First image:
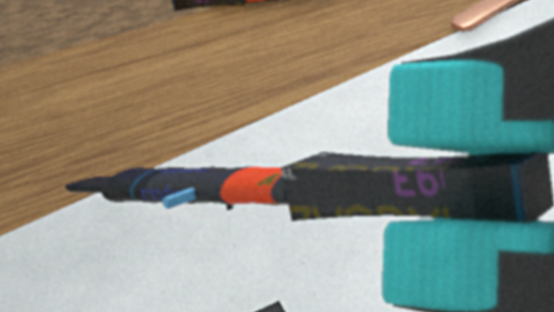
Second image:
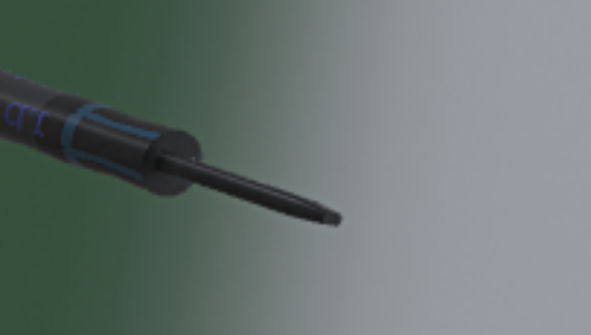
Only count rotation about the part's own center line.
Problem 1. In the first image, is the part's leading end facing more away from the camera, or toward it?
away
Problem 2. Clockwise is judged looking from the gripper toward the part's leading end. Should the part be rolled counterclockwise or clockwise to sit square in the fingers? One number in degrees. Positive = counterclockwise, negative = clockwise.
-17.7
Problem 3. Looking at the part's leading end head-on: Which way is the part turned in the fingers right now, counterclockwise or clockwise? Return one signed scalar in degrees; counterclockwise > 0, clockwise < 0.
-17.7
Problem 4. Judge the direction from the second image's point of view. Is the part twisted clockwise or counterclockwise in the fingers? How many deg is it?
17.7° clockwise
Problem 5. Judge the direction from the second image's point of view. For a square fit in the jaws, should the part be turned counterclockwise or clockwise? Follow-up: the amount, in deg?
17.7° counterclockwise
